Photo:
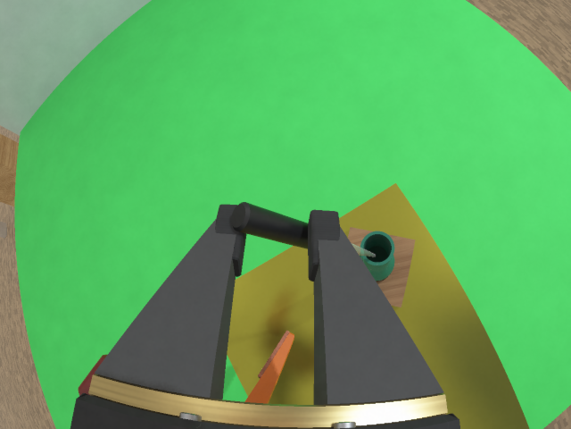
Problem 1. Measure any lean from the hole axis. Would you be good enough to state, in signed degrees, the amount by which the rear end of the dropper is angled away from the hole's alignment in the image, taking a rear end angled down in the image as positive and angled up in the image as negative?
-3°
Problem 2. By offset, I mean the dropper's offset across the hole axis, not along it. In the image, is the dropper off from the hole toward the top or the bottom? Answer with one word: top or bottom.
bottom
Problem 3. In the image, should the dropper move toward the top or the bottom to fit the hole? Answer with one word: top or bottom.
top
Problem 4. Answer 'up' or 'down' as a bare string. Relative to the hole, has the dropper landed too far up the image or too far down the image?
down
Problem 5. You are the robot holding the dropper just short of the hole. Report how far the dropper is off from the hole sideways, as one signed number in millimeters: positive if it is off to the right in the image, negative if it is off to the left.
-1.8 mm
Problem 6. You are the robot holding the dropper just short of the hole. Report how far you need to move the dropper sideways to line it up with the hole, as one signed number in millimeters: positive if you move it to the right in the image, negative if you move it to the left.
+1.8 mm
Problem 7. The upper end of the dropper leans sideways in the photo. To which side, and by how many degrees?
Left, 29°
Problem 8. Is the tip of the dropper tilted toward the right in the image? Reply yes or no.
yes
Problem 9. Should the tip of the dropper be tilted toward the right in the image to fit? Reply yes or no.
no
